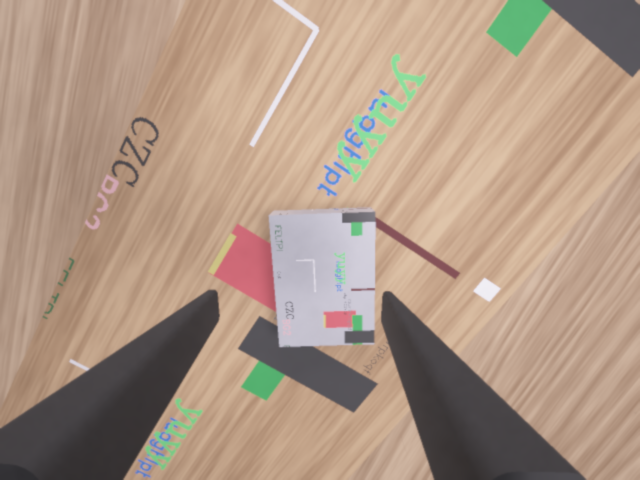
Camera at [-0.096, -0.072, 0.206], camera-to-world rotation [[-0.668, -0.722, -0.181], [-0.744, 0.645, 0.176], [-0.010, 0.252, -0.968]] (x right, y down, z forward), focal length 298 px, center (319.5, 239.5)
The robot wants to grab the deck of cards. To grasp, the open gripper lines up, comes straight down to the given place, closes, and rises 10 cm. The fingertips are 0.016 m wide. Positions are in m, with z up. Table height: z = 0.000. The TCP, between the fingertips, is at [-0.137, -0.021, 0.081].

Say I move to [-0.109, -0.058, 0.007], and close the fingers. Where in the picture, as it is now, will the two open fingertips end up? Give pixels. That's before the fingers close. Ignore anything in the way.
[264, 191] and [377, 192]

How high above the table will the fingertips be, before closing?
0.007 m

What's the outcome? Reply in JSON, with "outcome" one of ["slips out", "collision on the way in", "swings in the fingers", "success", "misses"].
{"outcome": "misses"}

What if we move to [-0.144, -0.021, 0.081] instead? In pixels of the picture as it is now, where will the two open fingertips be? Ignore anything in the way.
[230, 315] and [391, 316]

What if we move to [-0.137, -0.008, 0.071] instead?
[206, 312] and [356, 313]

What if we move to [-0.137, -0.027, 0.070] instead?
[234, 287] and [386, 288]

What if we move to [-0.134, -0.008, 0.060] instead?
[211, 296] and [351, 298]

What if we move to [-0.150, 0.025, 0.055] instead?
[196, 347] and [325, 349]

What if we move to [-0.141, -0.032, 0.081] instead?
[240, 297] and [404, 299]
